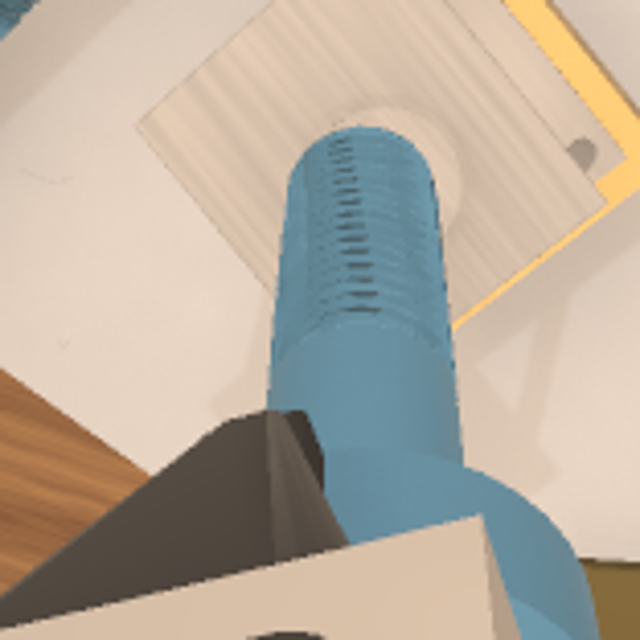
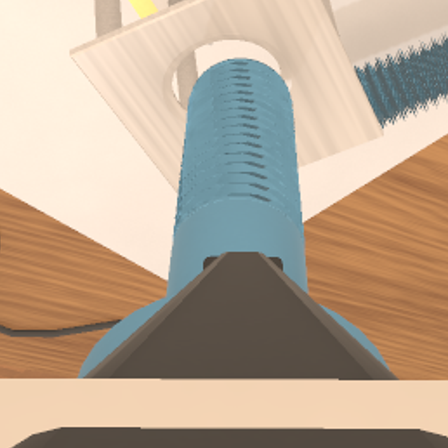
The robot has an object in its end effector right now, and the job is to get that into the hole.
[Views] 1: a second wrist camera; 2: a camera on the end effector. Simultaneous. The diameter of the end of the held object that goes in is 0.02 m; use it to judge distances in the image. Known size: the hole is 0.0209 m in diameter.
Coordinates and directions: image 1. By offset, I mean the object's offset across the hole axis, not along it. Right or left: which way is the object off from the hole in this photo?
It's off to the left.

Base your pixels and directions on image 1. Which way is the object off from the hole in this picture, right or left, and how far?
Left, 1.8 mm

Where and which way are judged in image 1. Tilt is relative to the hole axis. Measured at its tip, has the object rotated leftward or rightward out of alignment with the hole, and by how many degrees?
Leftward, 12°

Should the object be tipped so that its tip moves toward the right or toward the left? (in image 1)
Its tip should move toward the right.

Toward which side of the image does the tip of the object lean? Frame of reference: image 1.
Left

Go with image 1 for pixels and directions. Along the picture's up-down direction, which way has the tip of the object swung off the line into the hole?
Upward
